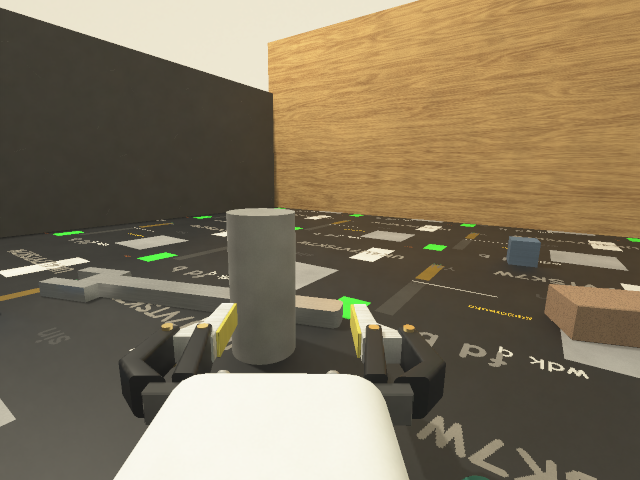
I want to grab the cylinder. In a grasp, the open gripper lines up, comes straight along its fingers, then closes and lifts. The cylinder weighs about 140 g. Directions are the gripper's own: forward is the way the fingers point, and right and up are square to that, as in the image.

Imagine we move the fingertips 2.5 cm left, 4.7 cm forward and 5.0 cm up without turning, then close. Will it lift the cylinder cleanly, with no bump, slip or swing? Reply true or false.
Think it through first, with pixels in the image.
Open fingertips: [212, 209] and [306, 210]
Their height above the table: 9.9 cm
Way in: clear.
The fingers overlap it by 1.8 cm from their tips.
Width at the pads: 4.3 cm
Once gripped, the pads press on it about 10° from head-on.
Weight: about 140 g
Center of mass: [262, 282]
The pads can hold that.
Answer: true

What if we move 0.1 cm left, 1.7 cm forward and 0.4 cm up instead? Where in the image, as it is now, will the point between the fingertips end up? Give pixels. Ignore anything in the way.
[294, 295]

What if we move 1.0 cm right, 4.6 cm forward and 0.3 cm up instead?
[314, 281]
